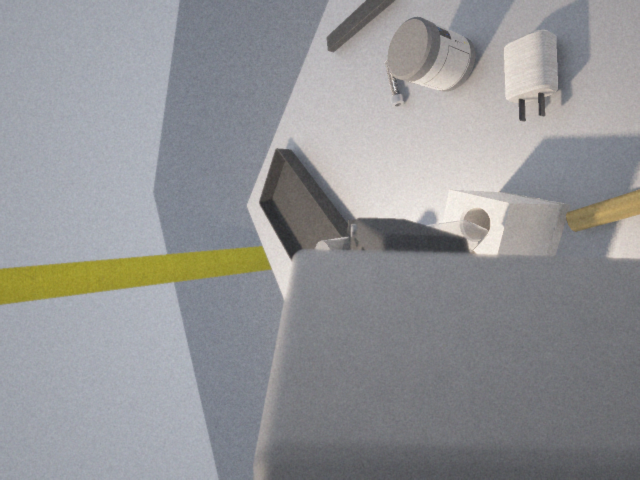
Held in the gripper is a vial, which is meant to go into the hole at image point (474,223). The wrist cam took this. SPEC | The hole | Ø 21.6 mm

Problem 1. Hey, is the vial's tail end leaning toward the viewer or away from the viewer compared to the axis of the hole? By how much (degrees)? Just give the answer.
3° away
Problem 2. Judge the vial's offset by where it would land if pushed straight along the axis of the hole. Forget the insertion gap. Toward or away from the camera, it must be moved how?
Away from the camera
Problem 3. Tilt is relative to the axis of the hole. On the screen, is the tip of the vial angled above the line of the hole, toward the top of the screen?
Yes
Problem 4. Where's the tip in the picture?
[485, 232]
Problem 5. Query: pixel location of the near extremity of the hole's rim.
[489, 223]
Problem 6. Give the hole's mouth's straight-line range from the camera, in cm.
25.7 cm
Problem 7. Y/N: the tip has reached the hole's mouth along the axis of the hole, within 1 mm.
no
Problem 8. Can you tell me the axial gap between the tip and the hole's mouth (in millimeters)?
10.0
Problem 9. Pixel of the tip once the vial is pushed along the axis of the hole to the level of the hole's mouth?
[495, 232]
